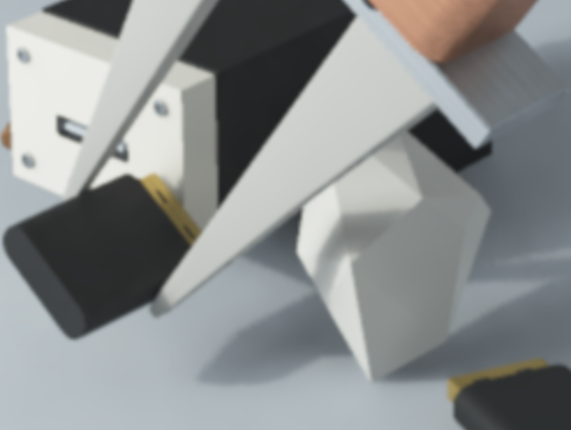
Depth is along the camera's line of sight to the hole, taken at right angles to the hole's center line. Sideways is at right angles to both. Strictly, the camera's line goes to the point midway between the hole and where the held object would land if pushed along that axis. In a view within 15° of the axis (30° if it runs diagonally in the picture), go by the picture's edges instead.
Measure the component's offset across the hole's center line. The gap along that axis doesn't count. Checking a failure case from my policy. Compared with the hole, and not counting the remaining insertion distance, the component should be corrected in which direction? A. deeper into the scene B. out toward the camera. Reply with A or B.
A
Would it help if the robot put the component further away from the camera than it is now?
Yes
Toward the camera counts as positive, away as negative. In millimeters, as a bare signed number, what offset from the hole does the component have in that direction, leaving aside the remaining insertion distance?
18
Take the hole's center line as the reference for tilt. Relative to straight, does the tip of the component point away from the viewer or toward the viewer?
toward
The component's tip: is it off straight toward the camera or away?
Toward, by 1.8°.
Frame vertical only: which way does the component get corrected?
Toward the top
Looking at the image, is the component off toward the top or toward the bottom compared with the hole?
It's off toward the bottom of the image.
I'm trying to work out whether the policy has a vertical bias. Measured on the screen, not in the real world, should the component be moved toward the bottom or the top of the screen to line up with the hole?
Top
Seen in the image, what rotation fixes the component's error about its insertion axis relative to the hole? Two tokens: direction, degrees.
anticlockwise 34.9
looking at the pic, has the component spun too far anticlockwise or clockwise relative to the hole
clockwise
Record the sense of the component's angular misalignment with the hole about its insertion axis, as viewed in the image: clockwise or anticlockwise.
clockwise
